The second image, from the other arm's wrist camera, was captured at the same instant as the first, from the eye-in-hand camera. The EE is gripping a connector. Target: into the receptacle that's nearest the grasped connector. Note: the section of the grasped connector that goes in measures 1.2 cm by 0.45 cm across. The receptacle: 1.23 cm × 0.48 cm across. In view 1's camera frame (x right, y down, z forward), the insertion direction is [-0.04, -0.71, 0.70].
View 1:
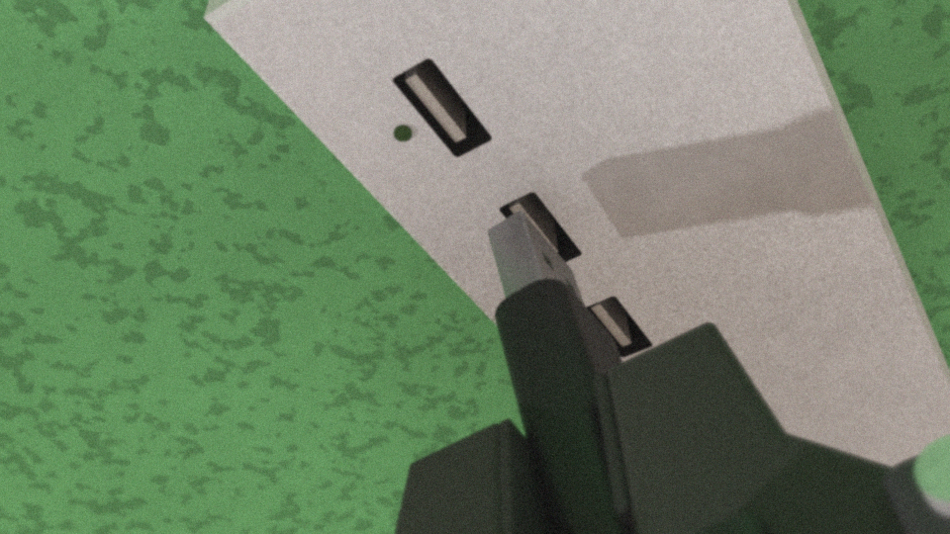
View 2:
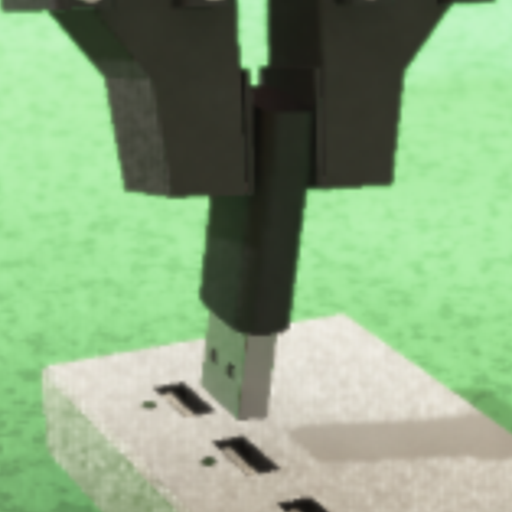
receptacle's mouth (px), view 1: (541, 232)
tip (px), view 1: (530, 250)
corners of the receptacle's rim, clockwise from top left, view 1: (497, 208), (533, 190), (583, 254), (548, 269)
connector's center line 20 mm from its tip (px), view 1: (574, 386)
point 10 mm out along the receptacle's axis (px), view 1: (549, 293)
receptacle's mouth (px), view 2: (245, 455)
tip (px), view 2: (233, 403)
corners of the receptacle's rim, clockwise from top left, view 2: (210, 441), (243, 435), (281, 469), (247, 476)
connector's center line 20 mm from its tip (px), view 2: (250, 255)
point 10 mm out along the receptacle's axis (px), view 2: (243, 384)
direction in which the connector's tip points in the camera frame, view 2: [-0.13, 0.89, 0.43]
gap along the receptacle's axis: 6.1 mm
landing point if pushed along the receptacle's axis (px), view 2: (234, 445)
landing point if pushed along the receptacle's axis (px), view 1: (526, 213)

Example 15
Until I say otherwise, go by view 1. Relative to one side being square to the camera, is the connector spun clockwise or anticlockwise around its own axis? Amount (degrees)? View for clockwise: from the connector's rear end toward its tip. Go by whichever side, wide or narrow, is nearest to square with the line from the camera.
17.3 degrees anticlockwise

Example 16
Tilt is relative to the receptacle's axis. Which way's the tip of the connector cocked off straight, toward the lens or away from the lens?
Away

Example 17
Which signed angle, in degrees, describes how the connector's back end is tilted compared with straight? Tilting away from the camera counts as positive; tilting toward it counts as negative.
-2.0°

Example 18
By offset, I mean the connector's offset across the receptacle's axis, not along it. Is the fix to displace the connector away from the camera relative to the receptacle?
Yes

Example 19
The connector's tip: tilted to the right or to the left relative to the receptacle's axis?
left

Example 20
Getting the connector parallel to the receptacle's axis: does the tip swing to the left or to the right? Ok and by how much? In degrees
7.9 degrees right
